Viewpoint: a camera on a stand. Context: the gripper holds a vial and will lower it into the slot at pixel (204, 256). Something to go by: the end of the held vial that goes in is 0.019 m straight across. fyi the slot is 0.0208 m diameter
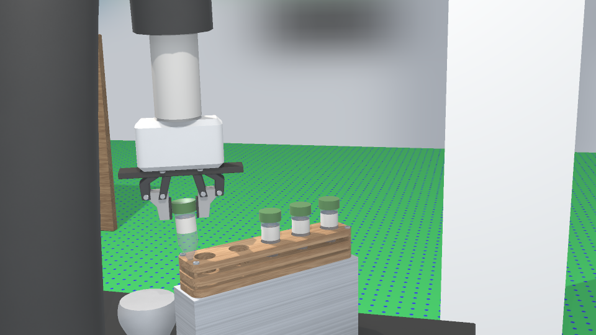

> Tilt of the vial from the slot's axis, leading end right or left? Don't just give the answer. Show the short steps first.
Leading end at (190, 259)
50 mm back along its center line: (184, 208)
If it were straight, that would be at (187, 209)
The difference has a component of 3.2 px left
At about 1.08 px/mm, that's 3.2 / 1.08 = 3.0 mm
Its top leans asin(3.0 / 50) = 3° that way, so its leading end points right
=> Right

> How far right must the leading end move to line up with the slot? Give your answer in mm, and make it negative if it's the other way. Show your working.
Leading end at (190, 259), slot at (204, 256)
Gap along the axis ≈ 0.3 mm
Pushed straight in, it lands at (190, 259)
Its miss has a component of 14.8 px left
Scale that way ≈ 1.05 px/mm
Offset = 14.8 / 1.05 = 14.1 mm
=> 14.1

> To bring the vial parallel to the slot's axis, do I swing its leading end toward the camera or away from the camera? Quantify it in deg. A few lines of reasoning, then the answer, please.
If it were straight, the vial would be seen about 70° from end-on
It's seen about 73° from end-on
Its top leans 73 - 70 = 3° away from the camera, so its leading end points toward the camera
=> Away, 3 deg

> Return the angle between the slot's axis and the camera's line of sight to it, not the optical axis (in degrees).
71 deg

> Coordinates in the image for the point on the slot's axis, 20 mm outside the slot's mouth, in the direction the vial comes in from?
(203, 236)
